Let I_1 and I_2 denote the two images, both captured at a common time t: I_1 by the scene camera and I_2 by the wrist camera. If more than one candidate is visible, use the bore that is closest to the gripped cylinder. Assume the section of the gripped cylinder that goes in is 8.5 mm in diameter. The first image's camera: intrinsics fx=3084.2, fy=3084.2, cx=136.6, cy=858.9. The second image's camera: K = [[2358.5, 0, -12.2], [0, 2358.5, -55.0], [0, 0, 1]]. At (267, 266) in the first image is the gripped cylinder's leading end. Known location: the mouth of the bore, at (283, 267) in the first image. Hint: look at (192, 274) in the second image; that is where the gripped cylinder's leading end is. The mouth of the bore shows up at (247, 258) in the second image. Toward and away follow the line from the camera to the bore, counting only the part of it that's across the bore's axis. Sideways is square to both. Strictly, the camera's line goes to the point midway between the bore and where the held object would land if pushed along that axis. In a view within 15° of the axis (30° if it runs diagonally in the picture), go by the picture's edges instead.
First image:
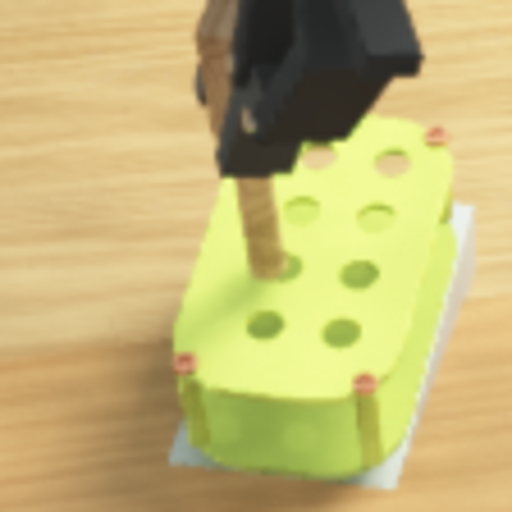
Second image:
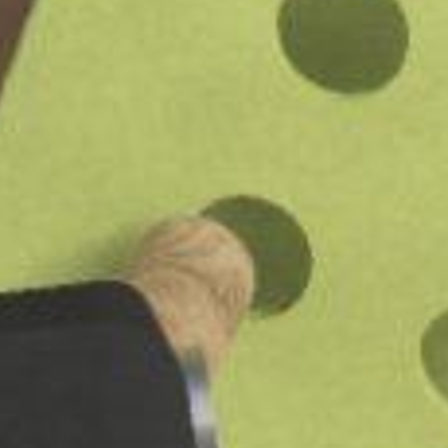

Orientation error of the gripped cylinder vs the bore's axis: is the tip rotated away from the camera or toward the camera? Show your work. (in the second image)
If it were straight, the gripped cylinder would be seen about 24° from end-on
It's seen about 28° from end-on
Its back end leans 28 - 24 = 4° away from the camera, so its tip points toward the camera
=> toward
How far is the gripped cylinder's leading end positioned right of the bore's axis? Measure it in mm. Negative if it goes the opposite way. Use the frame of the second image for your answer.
-2.6
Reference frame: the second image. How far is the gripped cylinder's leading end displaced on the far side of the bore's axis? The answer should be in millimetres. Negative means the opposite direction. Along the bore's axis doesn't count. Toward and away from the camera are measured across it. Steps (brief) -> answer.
The second image: tip at (192, 274), bore at (247, 258)
The first image: tip at (267, 266), bore at (283, 267)
Let g be the gap along the axis, d the offset away from the second image's camera, and s the offset to the right in the second image
s ≈ -2.6 mm
In the second image it looks 2.7 mm out along the axis: 0.39 g + 0.92 d + 0.02 s = 2.7
In the first image it looks 0.7 mm out along the axis: 0.69 g - 0.65 d - 0.31 s = 0.7
Solving: g = 1.9 mm, d = 2.2 mm
=> 2.2
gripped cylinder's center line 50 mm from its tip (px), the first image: (242, 108)
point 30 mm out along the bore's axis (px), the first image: (269, 168)
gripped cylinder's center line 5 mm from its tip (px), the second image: (175, 306)
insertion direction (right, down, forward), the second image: [0.29, -0.22, 0.93]
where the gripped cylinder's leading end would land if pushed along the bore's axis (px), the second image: (198, 264)
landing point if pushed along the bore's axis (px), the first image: (268, 272)
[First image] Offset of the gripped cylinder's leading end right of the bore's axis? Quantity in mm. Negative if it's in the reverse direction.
-3.3
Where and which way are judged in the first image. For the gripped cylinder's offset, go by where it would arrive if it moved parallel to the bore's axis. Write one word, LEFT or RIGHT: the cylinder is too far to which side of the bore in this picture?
LEFT
